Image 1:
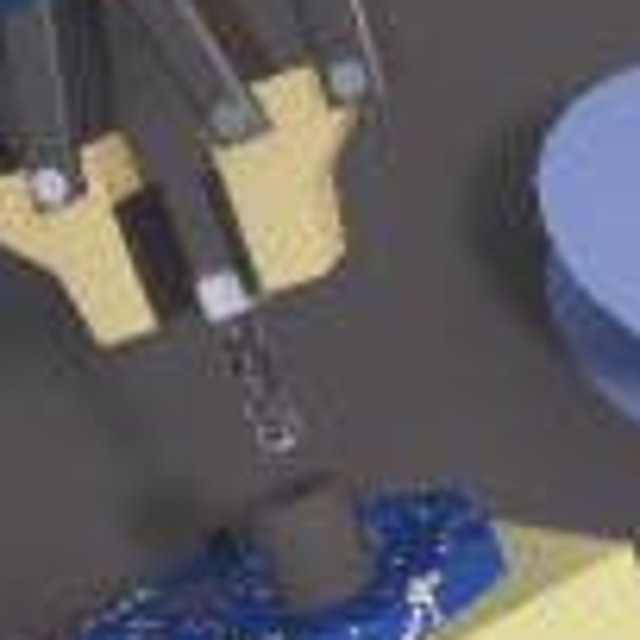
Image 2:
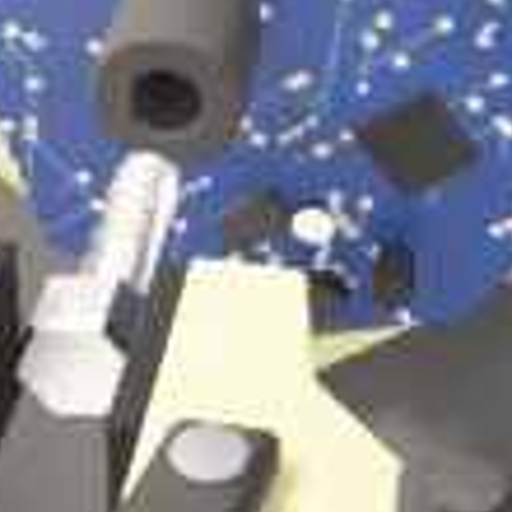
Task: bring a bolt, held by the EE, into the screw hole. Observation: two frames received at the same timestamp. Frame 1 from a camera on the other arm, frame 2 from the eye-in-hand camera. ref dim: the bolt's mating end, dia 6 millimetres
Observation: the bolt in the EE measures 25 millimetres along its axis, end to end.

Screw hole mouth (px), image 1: x=288, y=491
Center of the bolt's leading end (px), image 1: x=283, y=441
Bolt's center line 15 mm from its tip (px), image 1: x=245, y=339
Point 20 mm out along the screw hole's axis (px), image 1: x=234, y=353
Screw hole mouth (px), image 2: x=165, y=104
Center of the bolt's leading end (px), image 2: x=149, y=180
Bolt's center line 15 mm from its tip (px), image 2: x=110, y=285
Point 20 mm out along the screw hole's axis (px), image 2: x=122, y=245
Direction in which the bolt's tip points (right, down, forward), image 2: [0.07, -0.54, 0.84]
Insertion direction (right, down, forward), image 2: [0.04, -0.58, 0.82]
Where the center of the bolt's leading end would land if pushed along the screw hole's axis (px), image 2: x=160, y=142
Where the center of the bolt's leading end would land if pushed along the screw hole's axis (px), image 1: x=298, y=480
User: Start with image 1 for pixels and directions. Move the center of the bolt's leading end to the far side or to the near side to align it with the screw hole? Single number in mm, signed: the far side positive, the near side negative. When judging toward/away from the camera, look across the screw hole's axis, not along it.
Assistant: -4.0
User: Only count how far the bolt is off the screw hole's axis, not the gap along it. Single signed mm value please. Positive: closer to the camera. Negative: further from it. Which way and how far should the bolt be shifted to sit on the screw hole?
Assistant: 4.0
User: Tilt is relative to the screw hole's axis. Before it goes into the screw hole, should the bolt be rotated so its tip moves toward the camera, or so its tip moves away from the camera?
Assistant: It should be rotated so its tip moves toward the camera.
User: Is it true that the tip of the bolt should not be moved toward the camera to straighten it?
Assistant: No
